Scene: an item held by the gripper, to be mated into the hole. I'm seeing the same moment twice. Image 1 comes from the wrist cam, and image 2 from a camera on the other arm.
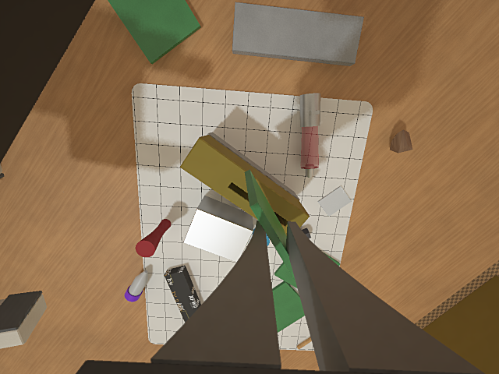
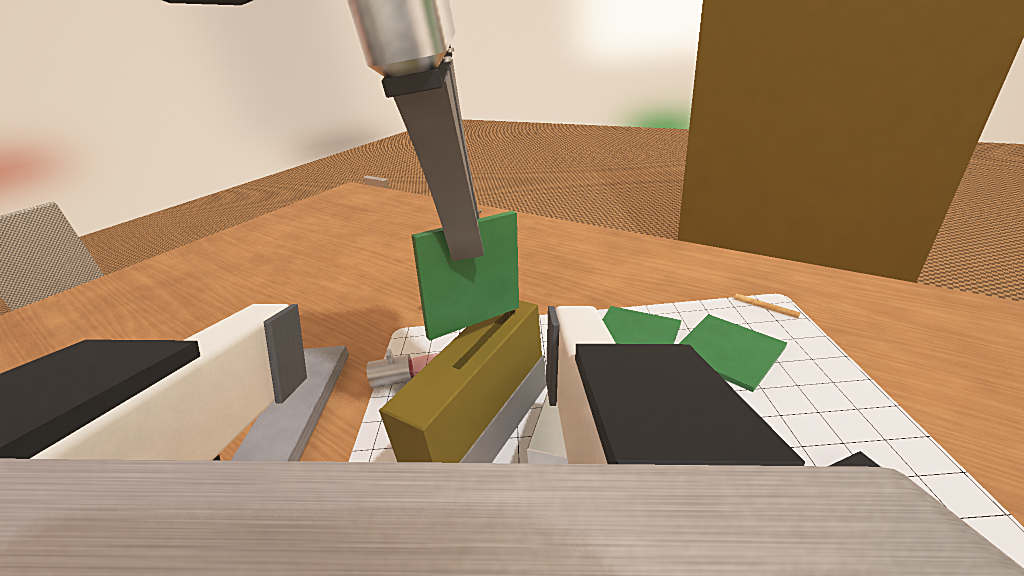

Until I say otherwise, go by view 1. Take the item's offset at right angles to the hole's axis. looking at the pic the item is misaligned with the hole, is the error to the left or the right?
to the right
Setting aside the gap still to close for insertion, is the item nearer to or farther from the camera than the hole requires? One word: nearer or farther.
nearer
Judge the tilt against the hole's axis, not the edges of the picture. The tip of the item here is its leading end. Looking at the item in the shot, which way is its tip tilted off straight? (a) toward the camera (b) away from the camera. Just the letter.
a
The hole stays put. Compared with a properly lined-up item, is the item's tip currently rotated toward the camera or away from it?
The tip is rotated 5° toward the camera.
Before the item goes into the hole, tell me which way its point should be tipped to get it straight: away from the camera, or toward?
Away
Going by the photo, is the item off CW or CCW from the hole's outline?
It's off 25° CW.
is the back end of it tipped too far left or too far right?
right
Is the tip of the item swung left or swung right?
It's swung left.
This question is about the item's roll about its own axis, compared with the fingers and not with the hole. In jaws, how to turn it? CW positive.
+30°
